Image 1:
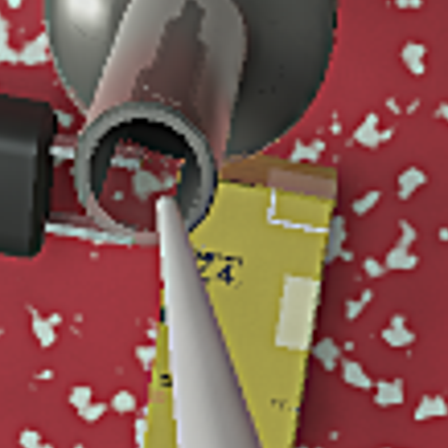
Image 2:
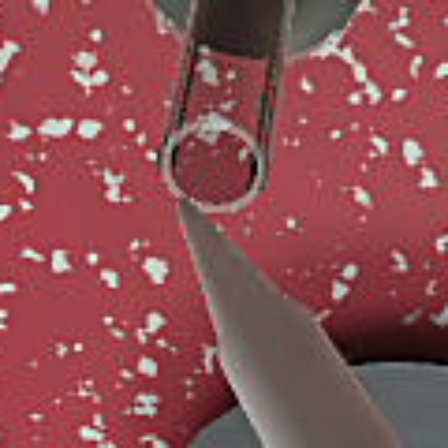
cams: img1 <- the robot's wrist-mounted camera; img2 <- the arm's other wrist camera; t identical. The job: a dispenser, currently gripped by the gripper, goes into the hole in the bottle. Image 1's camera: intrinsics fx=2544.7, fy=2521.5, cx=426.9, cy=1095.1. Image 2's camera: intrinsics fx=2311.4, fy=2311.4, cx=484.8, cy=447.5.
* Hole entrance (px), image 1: (144, 176)
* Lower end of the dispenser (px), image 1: (166, 205)
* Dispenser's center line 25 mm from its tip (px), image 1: (209, 403)
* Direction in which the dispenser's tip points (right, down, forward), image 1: [-0.19, -0.81, 0.55]
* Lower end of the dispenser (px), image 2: (182, 203)
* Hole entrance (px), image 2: (213, 166)
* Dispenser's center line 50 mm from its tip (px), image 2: (283, 368)
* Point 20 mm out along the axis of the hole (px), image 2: (195, 263)
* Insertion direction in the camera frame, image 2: [0.00, -0.60, 0.80]
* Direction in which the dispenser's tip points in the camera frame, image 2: [-0.29, -0.38, 0.88]
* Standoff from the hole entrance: 13 mm
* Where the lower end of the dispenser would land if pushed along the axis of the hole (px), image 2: (194, 144)
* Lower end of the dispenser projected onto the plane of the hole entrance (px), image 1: (178, 158)

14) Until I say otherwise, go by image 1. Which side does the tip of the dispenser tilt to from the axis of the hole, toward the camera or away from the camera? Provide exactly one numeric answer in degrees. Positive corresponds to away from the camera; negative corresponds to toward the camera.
-14.5

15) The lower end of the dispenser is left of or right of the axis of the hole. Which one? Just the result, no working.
Right

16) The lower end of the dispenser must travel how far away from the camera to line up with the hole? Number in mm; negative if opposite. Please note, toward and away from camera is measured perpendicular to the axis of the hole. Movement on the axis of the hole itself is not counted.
+2

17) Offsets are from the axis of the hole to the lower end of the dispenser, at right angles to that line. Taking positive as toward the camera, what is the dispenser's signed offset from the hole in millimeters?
+2 mm
